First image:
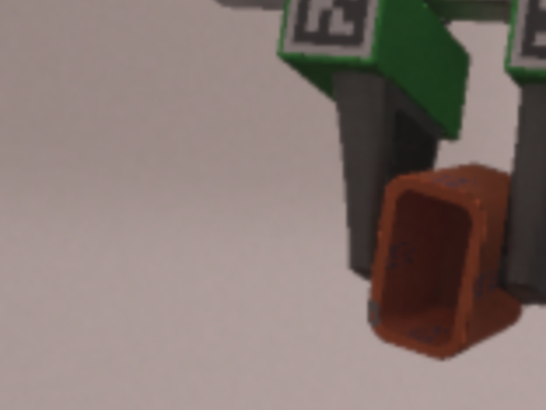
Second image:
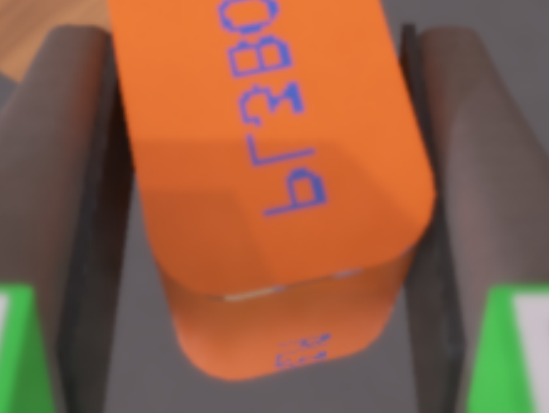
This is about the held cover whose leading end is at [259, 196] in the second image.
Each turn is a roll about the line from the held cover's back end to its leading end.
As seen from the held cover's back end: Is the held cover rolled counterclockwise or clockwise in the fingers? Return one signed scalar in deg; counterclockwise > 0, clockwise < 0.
13
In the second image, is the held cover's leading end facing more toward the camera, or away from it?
away
